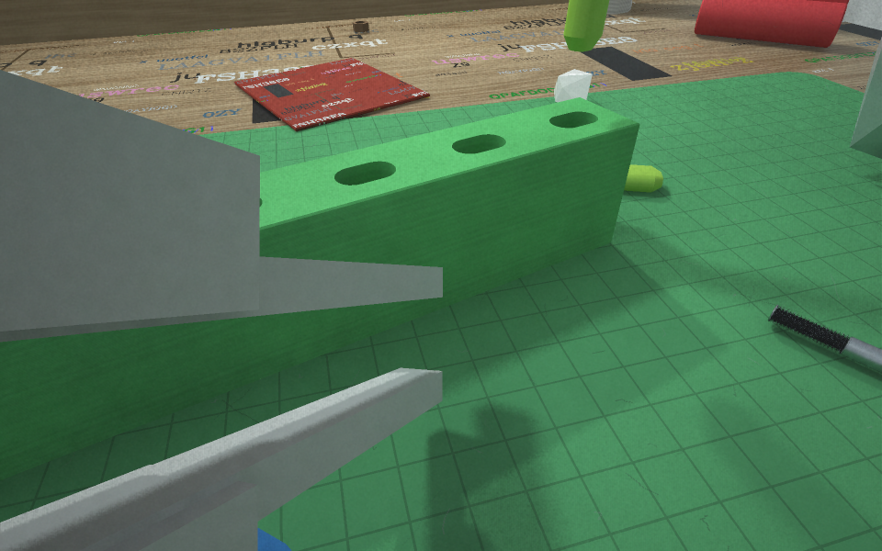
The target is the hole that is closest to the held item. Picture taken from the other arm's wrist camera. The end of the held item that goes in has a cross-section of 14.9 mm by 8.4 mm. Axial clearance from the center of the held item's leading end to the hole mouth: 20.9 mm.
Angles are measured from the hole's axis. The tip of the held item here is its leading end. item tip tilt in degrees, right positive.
-2
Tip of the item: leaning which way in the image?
Left
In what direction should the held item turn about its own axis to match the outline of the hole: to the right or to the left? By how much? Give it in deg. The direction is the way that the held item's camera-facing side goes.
left, 21°
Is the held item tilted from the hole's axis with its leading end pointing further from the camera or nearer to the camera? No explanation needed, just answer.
nearer
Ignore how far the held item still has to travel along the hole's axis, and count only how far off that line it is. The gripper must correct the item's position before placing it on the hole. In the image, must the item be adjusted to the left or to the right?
To the right
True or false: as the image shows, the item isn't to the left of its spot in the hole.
False
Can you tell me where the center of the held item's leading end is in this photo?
(580, 49)
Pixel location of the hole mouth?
(573, 119)
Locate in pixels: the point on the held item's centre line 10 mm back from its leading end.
(587, 12)
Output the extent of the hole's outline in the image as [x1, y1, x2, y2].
[549, 111, 598, 128]
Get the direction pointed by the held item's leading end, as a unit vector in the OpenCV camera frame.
[-0.05, 0.83, 0.55]
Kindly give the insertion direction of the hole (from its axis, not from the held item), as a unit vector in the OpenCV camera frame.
[0.01, 0.78, 0.63]
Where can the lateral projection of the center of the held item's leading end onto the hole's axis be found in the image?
(584, 51)
